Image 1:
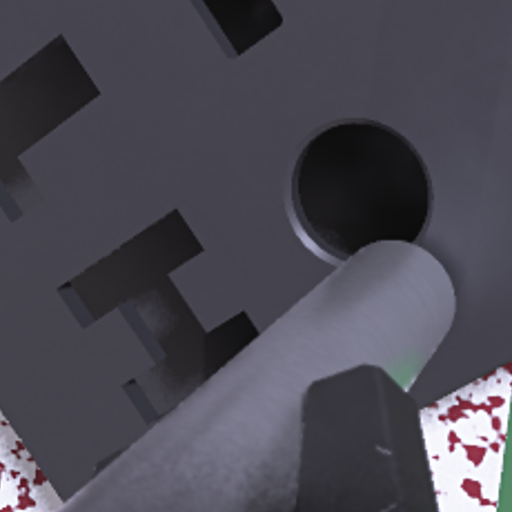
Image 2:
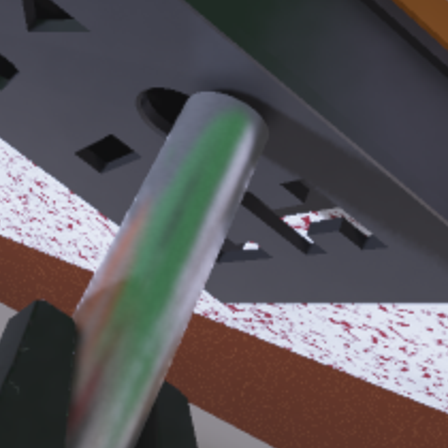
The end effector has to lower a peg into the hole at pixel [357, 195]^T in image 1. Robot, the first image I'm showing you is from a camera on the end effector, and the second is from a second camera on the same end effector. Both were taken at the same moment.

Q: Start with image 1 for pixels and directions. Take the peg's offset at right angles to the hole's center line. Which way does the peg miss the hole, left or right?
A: right
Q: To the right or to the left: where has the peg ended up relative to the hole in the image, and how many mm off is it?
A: To the right, 5.4 mm
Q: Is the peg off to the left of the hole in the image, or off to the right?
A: It's off to the right.
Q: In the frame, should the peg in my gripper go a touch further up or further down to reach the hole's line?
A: up
